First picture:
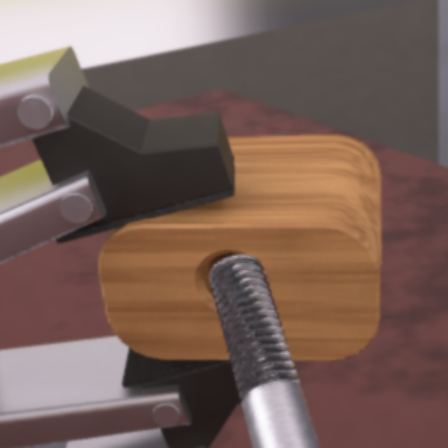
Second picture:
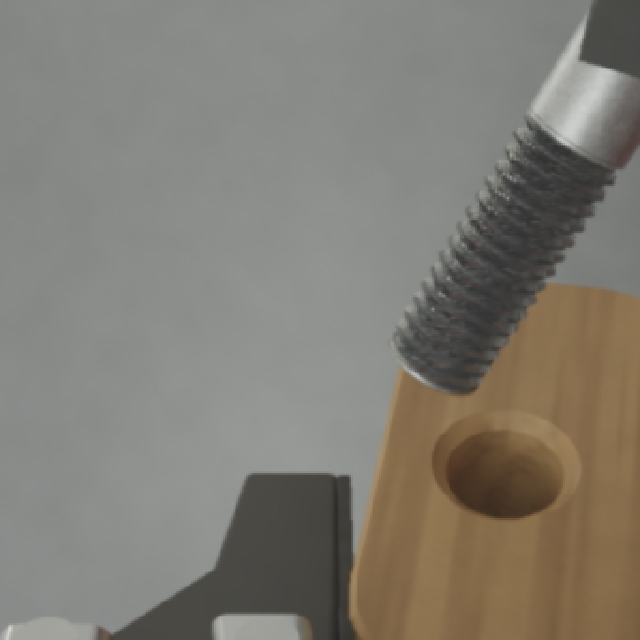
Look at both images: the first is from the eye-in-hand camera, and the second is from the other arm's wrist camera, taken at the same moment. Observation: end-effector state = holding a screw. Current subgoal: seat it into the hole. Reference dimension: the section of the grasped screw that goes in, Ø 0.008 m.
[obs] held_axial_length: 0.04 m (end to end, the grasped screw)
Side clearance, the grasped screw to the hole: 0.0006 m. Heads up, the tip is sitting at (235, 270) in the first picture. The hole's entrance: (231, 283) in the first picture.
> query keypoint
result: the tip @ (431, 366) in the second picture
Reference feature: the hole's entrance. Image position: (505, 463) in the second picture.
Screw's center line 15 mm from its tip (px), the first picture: (261, 362)
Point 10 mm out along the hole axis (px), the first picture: (219, 319)
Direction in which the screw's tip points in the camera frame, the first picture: [-0.28, -0.75, 0.60]
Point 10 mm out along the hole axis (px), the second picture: (515, 372)
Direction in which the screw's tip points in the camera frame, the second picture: [-0.46, 0.75, 0.47]
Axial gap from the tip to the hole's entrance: 7.3 mm
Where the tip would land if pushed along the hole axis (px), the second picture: (428, 431)
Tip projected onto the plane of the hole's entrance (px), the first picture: (243, 246)
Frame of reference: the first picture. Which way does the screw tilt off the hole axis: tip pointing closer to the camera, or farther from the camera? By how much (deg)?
18.4° closer
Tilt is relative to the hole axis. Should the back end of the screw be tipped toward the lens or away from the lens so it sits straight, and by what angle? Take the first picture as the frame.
Toward the lens, 18.4°
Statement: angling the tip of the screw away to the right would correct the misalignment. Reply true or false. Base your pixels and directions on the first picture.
true
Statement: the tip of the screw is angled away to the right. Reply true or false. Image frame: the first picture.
false
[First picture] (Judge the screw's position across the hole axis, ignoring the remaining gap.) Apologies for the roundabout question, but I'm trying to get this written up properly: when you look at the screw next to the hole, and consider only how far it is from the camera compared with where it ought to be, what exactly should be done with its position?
Move it farther from the camera
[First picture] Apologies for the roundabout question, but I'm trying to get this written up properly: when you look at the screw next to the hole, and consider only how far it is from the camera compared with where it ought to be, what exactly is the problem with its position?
It's too close to the camera
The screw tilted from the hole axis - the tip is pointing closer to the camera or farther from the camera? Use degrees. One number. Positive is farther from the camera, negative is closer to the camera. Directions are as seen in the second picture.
-20.0
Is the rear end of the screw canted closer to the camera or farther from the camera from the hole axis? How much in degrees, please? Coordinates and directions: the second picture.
20.0° farther
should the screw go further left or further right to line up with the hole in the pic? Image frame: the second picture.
further right
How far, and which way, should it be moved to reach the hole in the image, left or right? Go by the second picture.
6.2 mm right
